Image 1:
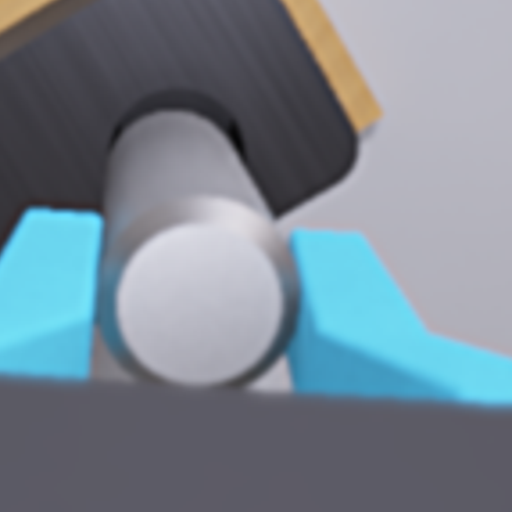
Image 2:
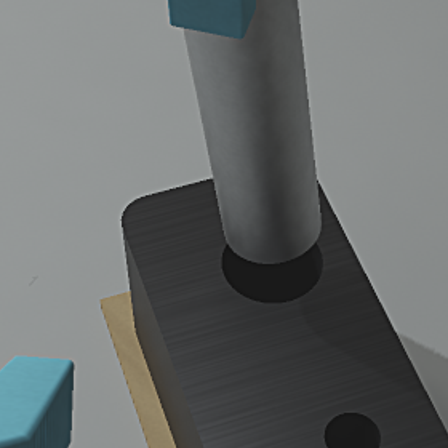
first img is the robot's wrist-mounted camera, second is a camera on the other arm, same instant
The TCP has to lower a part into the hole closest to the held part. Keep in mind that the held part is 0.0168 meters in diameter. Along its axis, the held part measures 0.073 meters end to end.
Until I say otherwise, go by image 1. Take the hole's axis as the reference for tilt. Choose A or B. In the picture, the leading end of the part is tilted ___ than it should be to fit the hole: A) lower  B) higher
A
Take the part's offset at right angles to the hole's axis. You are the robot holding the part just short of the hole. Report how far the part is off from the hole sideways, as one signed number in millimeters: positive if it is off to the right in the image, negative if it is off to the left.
-0.8 mm
